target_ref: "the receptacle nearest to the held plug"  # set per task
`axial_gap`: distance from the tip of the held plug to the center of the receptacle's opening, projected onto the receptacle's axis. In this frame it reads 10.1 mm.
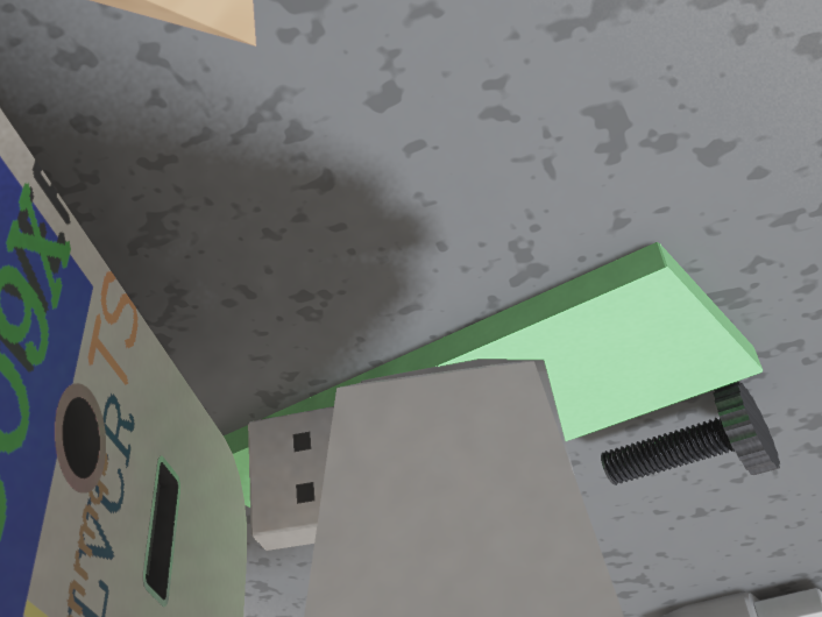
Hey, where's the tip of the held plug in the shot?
(255, 484)

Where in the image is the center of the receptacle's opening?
(162, 529)

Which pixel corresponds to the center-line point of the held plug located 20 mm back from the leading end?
(452, 451)

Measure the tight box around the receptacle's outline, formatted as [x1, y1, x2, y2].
[144, 459, 178, 602]

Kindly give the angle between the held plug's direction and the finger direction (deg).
92

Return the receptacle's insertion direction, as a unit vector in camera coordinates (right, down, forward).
[-0.95, 0.19, 0.25]

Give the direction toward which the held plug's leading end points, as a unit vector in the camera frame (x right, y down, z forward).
[-0.95, 0.22, 0.21]

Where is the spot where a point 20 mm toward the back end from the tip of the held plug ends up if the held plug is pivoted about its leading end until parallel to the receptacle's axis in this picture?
(453, 461)

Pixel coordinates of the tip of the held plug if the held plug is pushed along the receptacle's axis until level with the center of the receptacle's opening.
(163, 495)

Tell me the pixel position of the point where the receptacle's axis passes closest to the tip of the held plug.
(256, 518)

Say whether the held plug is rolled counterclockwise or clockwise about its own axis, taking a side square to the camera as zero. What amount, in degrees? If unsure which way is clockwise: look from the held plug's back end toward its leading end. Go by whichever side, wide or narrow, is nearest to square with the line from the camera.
24 deg clockwise

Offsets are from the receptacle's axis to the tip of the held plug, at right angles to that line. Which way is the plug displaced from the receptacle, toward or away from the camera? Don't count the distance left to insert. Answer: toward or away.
away

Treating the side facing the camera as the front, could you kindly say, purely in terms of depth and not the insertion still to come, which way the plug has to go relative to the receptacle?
Toward the front

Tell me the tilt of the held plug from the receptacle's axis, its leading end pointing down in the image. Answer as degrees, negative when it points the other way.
3

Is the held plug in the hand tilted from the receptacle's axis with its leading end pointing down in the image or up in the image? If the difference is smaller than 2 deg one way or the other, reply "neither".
Down

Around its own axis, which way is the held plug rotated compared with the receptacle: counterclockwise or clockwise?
Counterclockwise

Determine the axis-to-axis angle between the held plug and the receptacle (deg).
3
